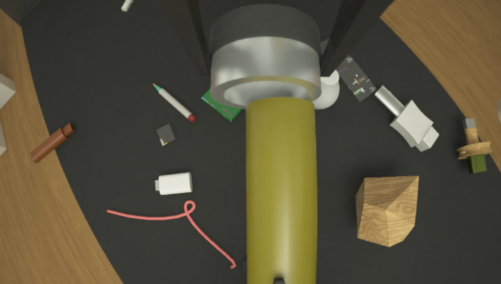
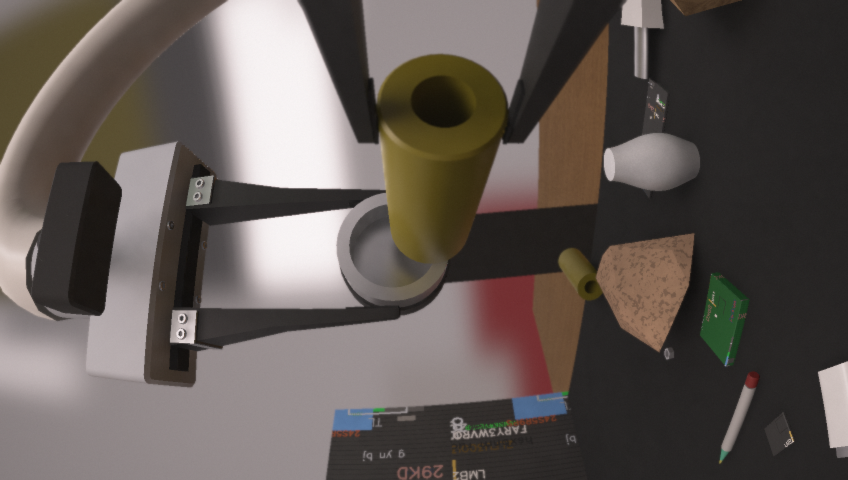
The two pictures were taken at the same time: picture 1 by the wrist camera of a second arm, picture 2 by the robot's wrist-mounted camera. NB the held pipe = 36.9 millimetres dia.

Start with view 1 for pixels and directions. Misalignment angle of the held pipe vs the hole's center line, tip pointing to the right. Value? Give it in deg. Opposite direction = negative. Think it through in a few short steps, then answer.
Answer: Tip at x=280, y=107
50 mm back along its center line: x=281, y=201
If it were straight, that would be at x=281, y=201
The difference has a component of 0.0 px to the right
At about 1.92 px/mm, that's 0.0 / 1.92 = 0.0 mm
Its back end leans asin(0.0 / 50) = 0° that way
Answer: 0
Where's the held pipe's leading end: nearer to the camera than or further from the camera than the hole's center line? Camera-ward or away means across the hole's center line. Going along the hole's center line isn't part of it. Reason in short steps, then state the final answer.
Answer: View 1: tip at x=280, y=107, hole at x=266, y=95
View 2: tip at x=429, y=225, hole at x=393, y=244
Let g be the gap along the axis, d the offset away from view 1's camera, and s the offset to the right in view 1
s ≈ 6.9 mm
In view 1 it looks 6.1 mm out along the axis: 0.95 g + 0.3 d - 0.01 s = 6.1
In view 2 it looks 18.1 mm across the axis (right is positive): 1.0 d + 0.01 s = 18.1
Solving: g = 0.8 mm, d = 18.0 mm
Answer: Further
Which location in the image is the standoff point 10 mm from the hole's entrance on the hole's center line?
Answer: x=266, y=116
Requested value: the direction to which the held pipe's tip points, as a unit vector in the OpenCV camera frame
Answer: [-0.01, -0.99, 0.14]
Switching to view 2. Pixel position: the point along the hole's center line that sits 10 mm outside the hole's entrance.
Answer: x=392, y=237
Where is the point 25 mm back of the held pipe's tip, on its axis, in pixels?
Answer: x=432, y=204
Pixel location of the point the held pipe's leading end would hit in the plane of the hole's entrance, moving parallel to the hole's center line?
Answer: x=429, y=226
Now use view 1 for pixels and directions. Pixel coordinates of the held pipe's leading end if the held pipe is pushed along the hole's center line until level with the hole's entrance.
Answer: x=280, y=105
